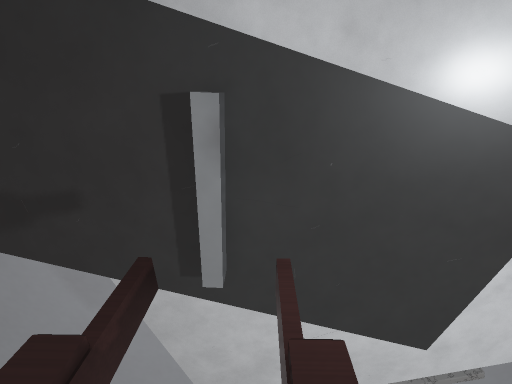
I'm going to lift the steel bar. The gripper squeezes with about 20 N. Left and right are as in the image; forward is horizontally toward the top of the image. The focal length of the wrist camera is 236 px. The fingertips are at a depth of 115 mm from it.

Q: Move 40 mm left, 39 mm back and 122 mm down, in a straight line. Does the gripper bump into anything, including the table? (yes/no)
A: no

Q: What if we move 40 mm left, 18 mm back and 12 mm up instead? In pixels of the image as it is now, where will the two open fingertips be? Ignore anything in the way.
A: (69, 318) and (191, 320)

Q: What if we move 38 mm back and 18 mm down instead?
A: (178, 299) and (272, 300)
